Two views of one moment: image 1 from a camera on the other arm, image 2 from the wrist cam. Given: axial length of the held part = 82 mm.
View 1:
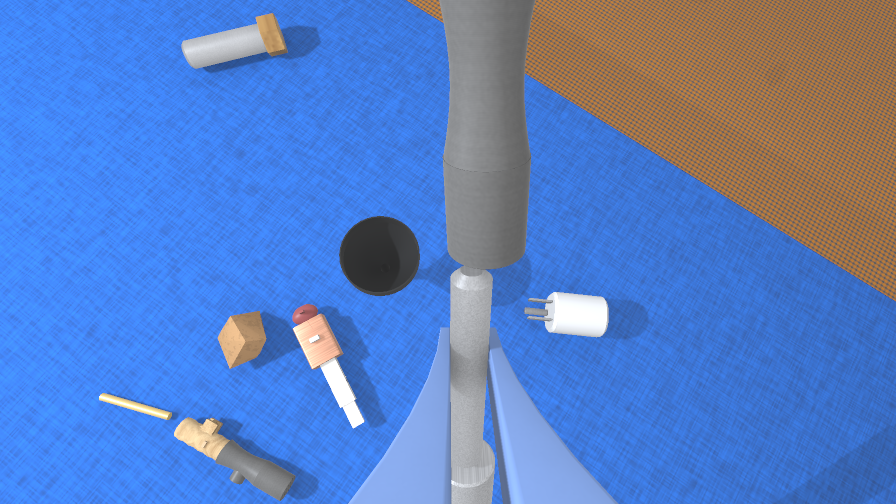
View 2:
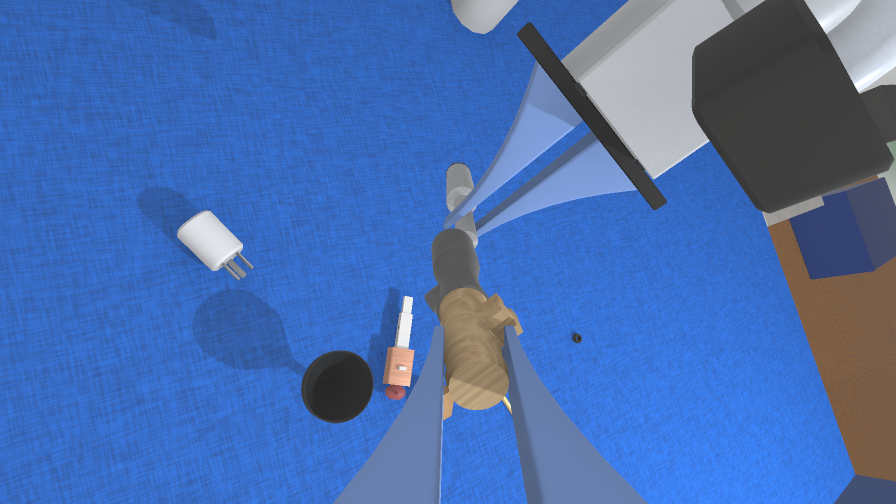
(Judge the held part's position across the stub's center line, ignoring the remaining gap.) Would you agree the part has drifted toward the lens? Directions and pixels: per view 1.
No

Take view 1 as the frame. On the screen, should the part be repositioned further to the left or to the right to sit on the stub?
It should be repositioned further to the left.

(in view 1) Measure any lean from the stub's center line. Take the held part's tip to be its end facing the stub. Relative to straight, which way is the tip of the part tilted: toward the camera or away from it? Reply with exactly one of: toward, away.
away

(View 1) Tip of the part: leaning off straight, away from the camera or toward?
Away

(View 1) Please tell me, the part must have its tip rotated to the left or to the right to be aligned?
To the left.
